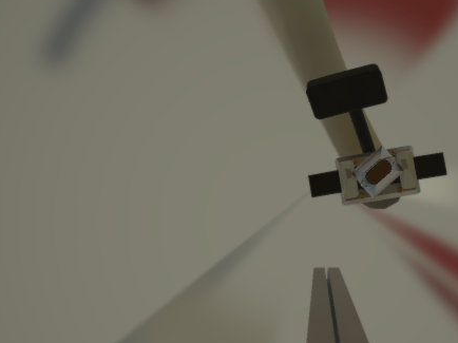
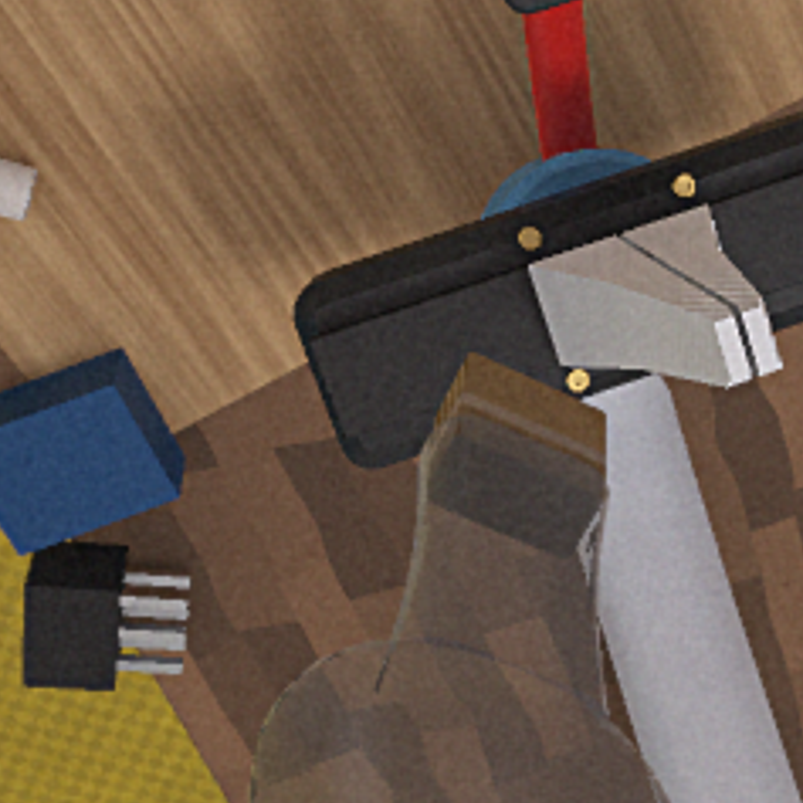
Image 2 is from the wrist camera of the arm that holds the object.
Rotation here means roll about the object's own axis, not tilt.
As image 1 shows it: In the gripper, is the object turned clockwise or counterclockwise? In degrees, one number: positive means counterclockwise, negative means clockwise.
31

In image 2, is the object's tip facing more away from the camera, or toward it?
Away

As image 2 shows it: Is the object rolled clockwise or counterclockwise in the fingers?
Clockwise

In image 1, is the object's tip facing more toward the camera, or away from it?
Toward
